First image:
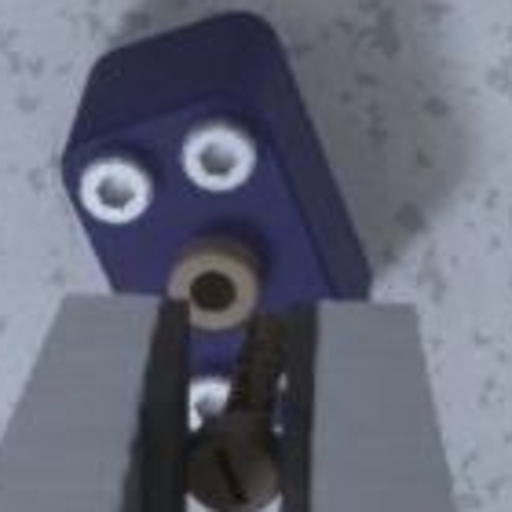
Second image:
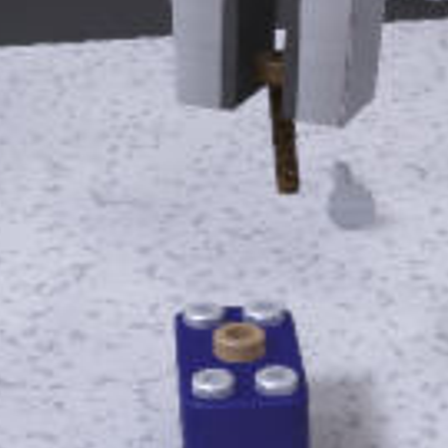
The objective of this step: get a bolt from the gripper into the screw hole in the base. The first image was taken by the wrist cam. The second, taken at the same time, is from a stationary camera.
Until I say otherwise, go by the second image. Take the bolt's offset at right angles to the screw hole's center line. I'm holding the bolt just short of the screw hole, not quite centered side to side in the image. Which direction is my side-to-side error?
Rightward.
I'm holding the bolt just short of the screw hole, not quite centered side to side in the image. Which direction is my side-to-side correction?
Leftward.
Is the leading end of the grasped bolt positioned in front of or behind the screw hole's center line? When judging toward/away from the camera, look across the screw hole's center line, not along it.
Behind
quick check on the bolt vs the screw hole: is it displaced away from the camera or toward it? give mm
away from the camera, 6.6 mm
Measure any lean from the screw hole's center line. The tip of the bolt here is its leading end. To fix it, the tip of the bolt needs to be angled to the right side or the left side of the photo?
It needs to be angled to the left side.
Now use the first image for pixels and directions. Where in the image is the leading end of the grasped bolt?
[269, 331]
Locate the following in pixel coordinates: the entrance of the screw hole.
[213, 292]
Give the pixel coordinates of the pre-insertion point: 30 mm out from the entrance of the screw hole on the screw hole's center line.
[184, 465]
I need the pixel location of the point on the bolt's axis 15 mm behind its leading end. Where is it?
[244, 424]
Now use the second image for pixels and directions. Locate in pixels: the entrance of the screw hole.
[238, 332]
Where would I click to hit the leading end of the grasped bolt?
[288, 190]
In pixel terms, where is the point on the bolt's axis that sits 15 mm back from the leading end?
[281, 102]
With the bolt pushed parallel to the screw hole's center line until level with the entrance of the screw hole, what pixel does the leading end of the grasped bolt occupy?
[291, 314]
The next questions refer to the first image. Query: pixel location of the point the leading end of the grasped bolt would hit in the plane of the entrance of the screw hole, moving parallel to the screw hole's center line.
[283, 209]
